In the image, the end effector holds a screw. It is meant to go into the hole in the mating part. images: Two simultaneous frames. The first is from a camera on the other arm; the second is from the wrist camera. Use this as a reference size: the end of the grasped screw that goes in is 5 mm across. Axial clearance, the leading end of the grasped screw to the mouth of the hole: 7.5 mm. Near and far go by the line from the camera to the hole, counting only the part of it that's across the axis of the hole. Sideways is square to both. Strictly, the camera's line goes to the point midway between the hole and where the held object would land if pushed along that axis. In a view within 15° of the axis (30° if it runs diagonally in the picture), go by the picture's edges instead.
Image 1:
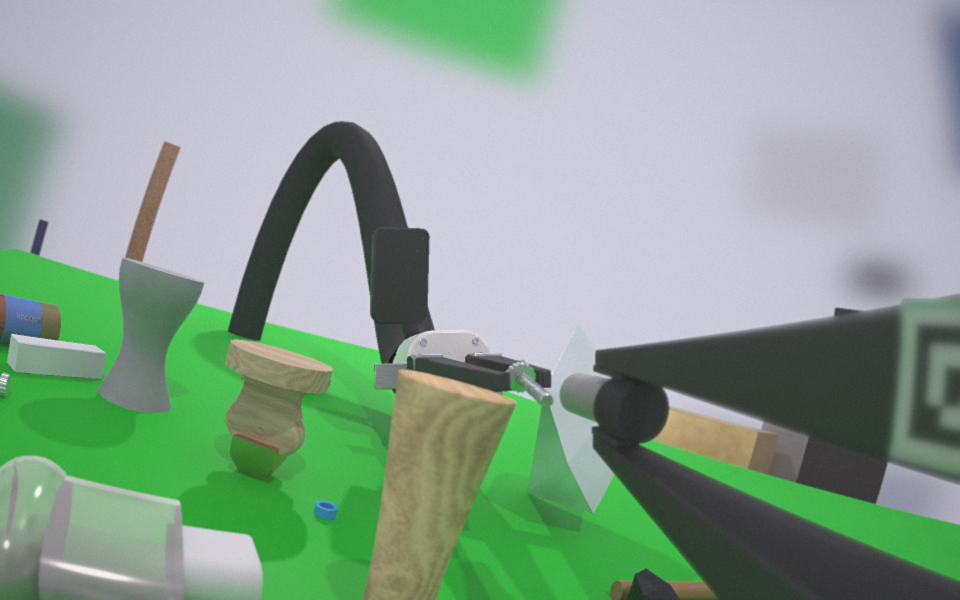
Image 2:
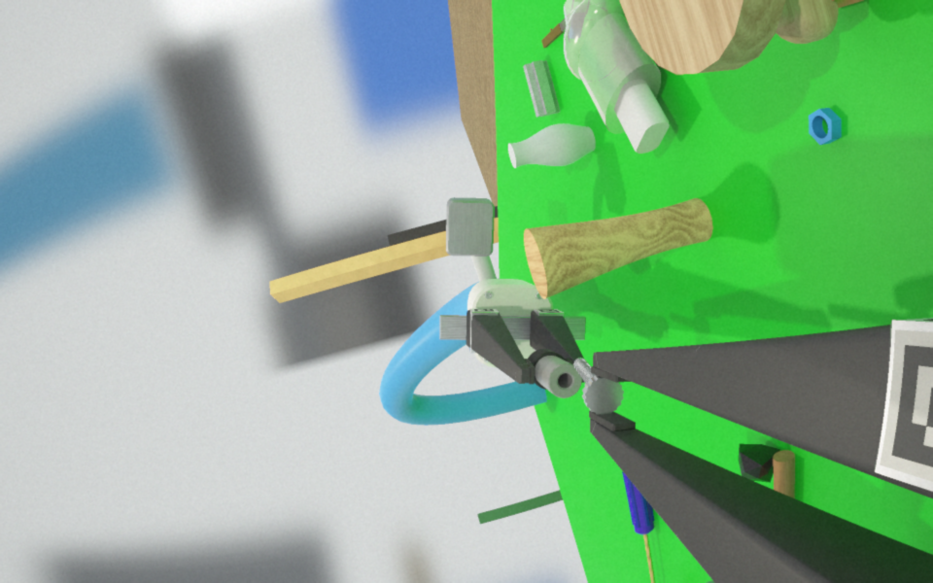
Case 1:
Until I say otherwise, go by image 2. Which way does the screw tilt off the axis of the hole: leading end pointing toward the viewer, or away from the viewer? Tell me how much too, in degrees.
2° away
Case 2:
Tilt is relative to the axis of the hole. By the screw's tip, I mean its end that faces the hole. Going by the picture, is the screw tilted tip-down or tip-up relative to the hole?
tip-up
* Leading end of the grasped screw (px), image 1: (547, 401)
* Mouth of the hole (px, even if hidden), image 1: (577, 393)
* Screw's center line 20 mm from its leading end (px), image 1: (530, 386)
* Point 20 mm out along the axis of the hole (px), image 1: (551, 385)
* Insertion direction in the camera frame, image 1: [0.29, -0.03, -0.96]
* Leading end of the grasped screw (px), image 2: (580, 363)
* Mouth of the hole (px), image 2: (565, 381)
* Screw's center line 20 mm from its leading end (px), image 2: (592, 379)
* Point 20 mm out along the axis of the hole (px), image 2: (581, 391)
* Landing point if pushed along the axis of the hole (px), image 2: (574, 361)
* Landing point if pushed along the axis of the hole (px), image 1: (556, 404)
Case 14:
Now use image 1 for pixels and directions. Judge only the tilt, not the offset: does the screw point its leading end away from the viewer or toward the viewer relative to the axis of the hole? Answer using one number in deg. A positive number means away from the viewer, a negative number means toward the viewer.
-4
